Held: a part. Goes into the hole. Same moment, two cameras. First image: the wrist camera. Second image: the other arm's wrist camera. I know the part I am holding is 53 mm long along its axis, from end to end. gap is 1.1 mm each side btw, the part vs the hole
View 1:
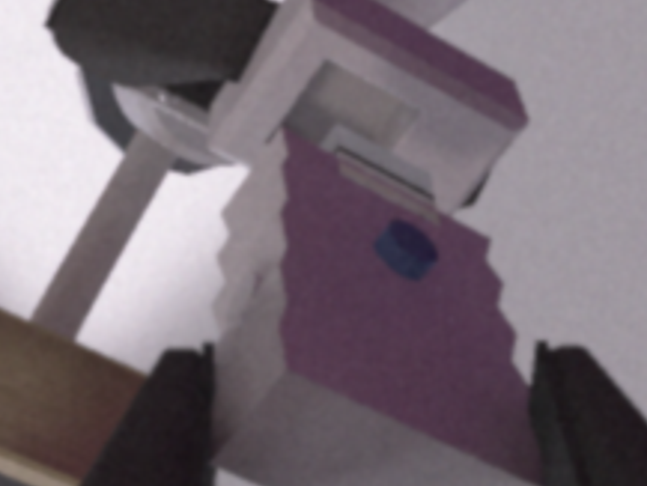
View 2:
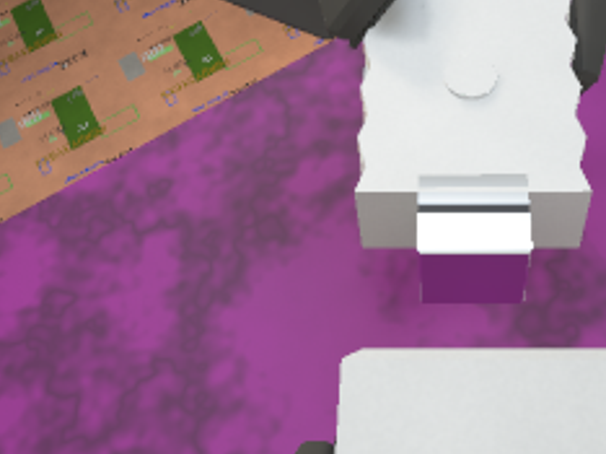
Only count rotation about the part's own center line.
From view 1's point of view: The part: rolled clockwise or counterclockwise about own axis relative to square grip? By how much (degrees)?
Clockwise, 32°
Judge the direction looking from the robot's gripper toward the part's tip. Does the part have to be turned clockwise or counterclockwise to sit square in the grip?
Counterclockwise
